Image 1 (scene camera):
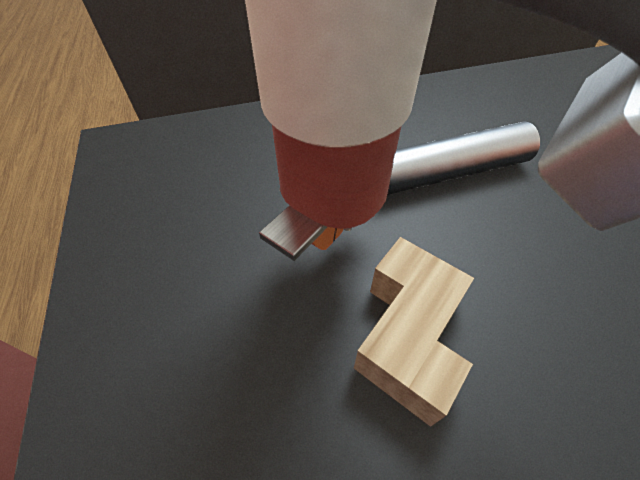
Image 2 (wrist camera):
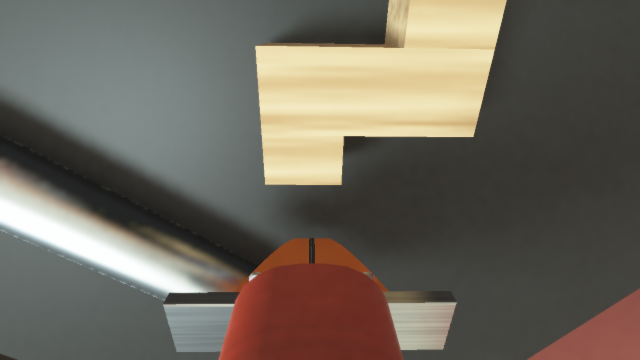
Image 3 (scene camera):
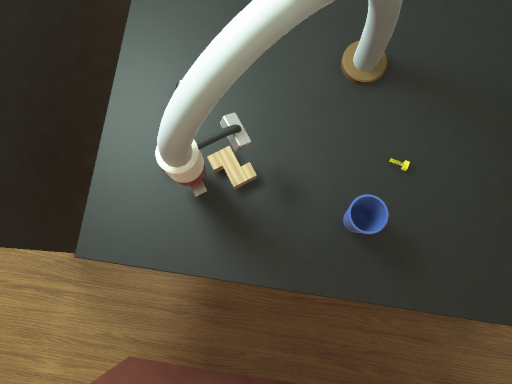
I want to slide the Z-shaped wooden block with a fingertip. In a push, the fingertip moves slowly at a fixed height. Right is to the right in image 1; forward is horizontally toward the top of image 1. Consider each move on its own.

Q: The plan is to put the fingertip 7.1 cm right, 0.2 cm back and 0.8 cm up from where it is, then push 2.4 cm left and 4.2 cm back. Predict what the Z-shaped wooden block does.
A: It slides, and turns counterclockwise by about 10° (seen from above).

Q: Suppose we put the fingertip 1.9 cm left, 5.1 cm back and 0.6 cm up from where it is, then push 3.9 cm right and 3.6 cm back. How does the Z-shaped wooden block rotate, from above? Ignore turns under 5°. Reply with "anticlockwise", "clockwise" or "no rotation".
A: anticlockwise

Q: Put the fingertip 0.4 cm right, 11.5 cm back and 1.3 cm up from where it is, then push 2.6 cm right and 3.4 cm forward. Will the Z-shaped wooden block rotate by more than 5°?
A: No.

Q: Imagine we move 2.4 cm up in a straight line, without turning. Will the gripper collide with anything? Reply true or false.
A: false

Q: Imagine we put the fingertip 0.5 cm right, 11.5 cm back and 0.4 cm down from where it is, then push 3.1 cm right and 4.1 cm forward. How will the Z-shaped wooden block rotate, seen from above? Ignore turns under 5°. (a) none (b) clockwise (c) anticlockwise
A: a

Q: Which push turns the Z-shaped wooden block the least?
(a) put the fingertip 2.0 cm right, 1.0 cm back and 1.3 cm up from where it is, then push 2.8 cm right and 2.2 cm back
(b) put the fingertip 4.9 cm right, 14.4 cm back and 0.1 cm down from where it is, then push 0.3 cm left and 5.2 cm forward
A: (b)
